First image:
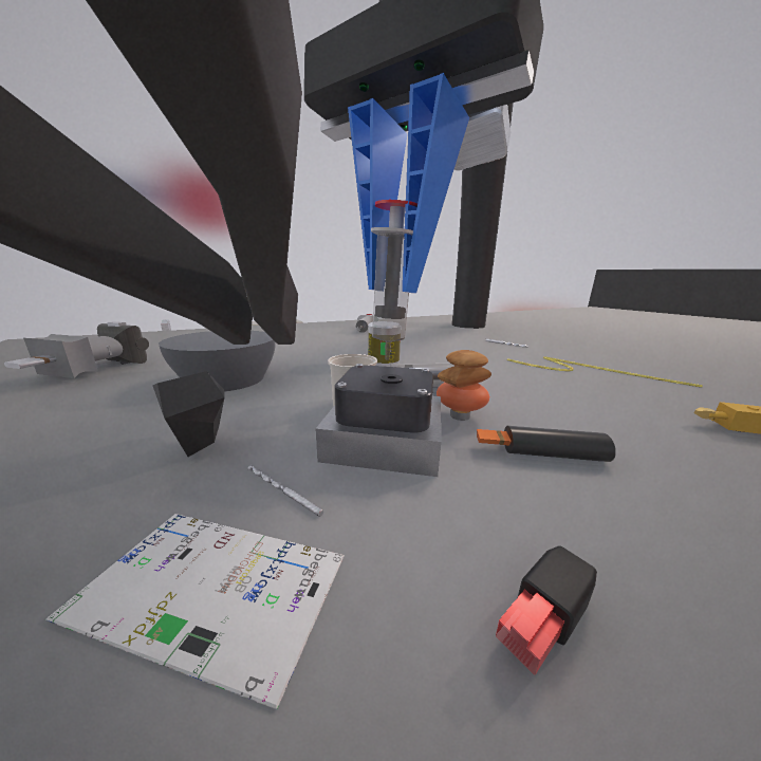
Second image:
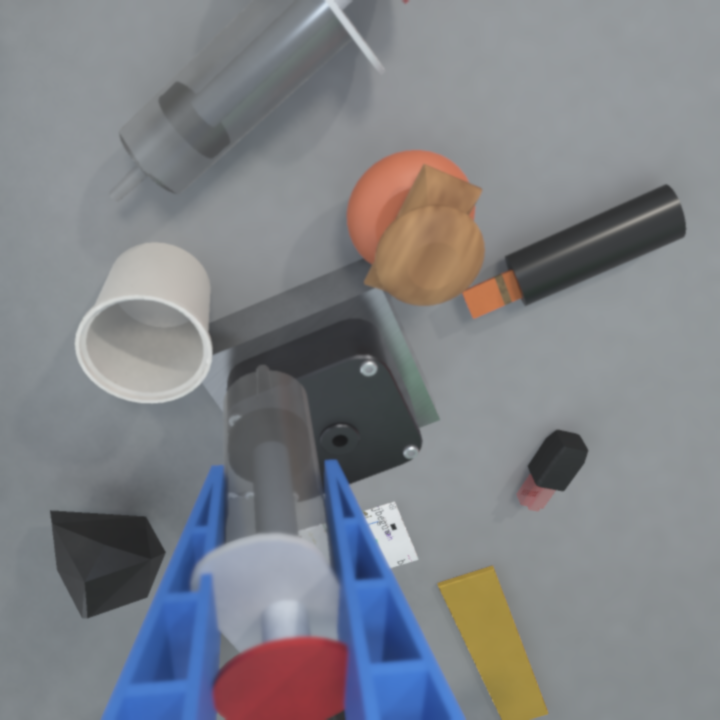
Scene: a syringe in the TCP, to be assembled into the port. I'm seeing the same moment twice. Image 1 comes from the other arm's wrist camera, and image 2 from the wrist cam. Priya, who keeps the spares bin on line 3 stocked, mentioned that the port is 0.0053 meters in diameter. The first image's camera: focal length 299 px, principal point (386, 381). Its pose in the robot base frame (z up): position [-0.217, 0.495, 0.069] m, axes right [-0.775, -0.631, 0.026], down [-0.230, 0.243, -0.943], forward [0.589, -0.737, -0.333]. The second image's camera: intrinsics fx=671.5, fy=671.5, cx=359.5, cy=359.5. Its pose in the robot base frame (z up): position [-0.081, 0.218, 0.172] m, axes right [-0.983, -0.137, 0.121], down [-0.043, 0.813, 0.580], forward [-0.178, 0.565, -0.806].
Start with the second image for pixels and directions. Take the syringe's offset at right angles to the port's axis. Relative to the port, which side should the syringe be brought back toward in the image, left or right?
Right

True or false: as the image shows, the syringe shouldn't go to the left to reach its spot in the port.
True

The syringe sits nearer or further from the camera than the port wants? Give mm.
Nearer, 31.4 mm.
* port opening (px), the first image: (391, 377)
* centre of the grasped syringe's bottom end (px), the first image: (387, 359)
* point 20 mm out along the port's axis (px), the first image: (392, 344)
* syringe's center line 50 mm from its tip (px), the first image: (392, 285)
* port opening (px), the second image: (340, 440)
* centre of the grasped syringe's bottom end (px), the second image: (262, 369)
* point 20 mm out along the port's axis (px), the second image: (346, 486)
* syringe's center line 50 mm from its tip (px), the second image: (273, 497)
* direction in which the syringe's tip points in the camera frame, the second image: [-0.17, -0.58, 0.80]
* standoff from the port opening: 0.9 mm
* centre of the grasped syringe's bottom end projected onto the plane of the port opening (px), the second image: (262, 368)
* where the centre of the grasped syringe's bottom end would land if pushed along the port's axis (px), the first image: (386, 360)

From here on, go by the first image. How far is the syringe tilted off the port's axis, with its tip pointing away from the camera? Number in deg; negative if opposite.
+1

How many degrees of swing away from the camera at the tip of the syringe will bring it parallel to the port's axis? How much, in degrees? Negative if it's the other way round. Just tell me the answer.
-1
